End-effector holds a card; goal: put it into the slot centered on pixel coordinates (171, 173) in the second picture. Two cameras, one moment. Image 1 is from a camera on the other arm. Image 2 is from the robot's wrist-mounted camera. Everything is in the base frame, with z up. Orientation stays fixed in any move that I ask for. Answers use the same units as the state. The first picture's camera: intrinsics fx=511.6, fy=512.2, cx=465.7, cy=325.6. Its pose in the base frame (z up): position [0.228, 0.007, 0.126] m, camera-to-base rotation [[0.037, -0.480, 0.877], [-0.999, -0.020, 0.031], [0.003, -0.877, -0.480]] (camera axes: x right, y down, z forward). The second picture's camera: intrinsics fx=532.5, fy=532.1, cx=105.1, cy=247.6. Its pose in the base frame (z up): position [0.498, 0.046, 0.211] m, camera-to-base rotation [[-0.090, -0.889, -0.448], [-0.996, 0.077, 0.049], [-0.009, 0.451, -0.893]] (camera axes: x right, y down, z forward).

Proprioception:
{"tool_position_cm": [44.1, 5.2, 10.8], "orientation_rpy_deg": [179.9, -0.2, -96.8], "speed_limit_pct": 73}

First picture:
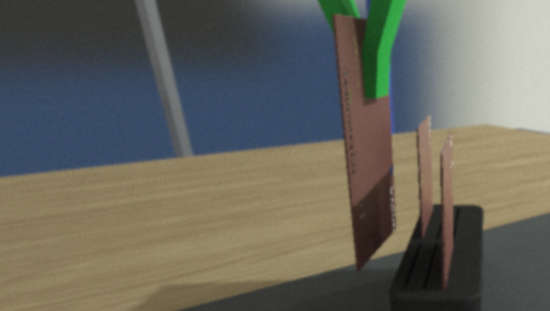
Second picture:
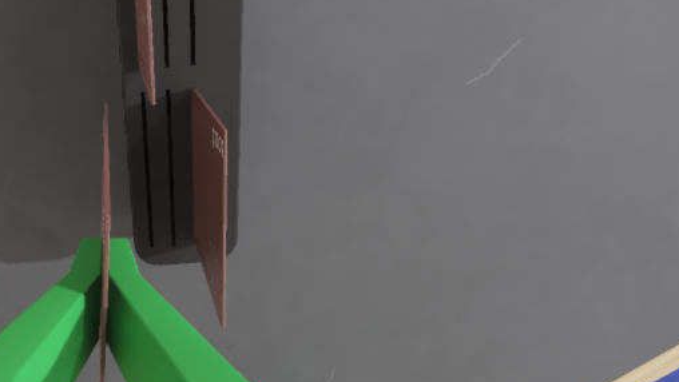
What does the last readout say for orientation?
[179.9, -0.2, -96.8]
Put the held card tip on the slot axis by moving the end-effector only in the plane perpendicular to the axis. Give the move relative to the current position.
[0.0, -2.3, 0.0]
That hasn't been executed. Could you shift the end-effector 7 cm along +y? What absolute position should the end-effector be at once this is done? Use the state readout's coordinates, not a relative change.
[44.1, 12.2, 10.8]
